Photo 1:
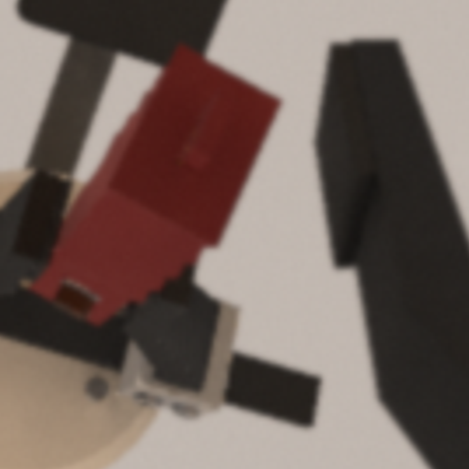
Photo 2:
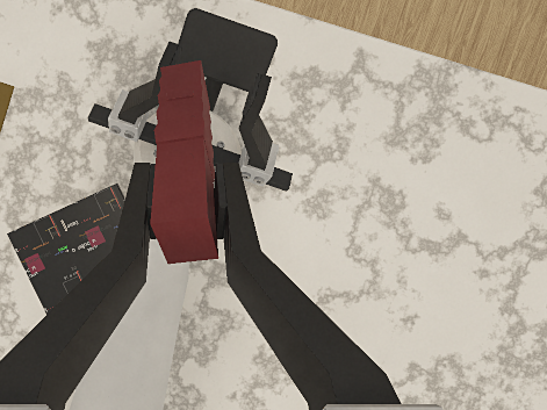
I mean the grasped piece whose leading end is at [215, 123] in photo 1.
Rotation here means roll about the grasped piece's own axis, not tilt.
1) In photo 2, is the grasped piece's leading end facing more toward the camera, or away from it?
Away
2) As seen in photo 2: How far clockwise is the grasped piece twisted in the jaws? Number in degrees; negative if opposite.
-11
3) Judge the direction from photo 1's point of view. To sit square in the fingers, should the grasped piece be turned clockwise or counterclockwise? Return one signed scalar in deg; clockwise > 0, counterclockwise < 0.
-11
